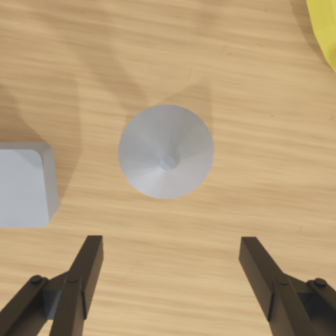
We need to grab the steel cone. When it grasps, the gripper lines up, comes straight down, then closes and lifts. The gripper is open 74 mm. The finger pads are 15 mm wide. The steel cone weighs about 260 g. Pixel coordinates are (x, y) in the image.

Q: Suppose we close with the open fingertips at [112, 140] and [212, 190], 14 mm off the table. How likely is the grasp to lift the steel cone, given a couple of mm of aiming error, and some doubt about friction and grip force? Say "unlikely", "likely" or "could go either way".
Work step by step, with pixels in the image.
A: Way in: clear.
The fingers overlap it by 10 mm from their tips.
They meet a corner or a slope.
That's too steep for friction to hold.
Answer: unlikely
